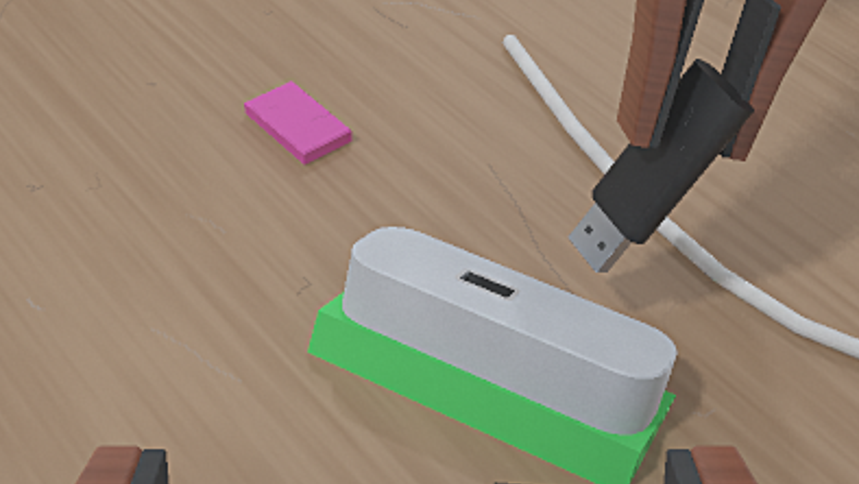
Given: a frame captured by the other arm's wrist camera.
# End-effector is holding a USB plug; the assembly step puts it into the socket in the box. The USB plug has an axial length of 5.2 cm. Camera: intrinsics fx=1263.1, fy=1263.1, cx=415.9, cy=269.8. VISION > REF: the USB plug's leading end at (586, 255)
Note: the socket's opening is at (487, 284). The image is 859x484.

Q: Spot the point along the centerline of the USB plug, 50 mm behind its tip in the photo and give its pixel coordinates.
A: (720, 90)
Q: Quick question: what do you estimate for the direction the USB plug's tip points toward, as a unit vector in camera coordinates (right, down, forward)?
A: [-0.51, 0.71, 0.49]
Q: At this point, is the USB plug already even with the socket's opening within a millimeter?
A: No
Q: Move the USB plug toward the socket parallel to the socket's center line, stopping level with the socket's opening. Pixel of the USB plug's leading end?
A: (578, 282)
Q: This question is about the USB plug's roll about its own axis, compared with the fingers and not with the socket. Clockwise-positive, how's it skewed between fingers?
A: -30°
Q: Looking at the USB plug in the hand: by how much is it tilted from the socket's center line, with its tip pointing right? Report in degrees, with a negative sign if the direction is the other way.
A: -20
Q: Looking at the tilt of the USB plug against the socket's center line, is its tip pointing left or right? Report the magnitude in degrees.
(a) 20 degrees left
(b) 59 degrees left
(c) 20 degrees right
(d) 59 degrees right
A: a
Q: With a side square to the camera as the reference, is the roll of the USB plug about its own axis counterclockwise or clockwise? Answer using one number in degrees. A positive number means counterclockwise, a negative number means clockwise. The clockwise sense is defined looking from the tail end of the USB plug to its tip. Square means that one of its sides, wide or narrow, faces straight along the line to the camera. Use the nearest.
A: -29
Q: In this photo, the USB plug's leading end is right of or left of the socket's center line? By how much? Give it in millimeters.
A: Right, 20 mm
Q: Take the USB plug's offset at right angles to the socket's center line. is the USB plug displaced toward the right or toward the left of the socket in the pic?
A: toward the right
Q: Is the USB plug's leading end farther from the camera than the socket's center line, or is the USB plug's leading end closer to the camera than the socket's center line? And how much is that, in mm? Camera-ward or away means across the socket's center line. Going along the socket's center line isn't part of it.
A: Farther, 13 mm
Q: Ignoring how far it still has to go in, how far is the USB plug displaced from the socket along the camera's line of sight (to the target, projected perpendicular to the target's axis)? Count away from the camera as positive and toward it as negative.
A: +13 mm
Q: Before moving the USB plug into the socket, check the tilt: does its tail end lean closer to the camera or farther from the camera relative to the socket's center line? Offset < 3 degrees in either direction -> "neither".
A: neither
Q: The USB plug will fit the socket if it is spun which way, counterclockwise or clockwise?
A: counterclockwise
